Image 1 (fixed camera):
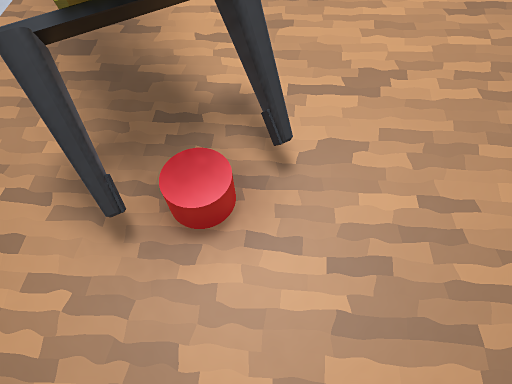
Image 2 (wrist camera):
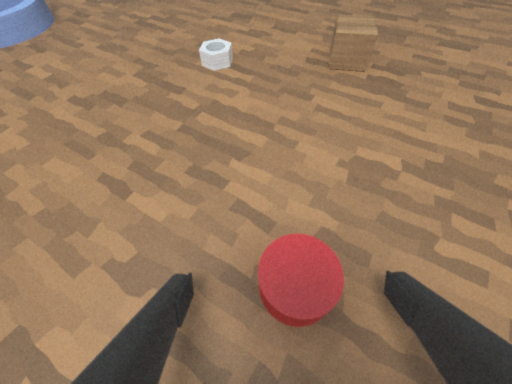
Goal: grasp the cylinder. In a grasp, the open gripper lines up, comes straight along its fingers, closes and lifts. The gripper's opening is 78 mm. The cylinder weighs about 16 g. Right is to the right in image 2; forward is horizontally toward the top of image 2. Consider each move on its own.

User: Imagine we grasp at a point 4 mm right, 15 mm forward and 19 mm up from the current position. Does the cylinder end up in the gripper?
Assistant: No

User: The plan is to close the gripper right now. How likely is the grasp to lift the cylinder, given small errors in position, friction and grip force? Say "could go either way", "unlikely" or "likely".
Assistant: likely

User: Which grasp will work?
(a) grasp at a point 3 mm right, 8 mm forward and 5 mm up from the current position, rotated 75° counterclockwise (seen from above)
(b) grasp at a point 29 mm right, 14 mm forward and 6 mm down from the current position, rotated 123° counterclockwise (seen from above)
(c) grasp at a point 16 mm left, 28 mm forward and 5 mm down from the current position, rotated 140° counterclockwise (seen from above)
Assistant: (a)

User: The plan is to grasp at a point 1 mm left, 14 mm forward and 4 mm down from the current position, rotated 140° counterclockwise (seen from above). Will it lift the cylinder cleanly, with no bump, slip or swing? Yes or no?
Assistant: Yes

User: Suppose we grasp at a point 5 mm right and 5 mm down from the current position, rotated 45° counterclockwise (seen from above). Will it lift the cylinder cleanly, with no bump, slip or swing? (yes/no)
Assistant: yes

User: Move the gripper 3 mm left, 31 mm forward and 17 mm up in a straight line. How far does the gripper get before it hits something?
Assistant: All the way

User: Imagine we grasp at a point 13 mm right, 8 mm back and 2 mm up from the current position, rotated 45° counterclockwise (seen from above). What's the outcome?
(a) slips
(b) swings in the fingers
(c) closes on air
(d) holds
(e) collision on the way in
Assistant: a

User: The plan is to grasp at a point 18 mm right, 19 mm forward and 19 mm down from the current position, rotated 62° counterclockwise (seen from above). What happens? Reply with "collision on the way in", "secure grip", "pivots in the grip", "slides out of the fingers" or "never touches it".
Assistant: collision on the way in

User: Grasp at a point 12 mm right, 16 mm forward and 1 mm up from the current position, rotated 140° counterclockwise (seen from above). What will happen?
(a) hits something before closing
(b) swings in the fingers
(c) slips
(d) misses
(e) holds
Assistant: c
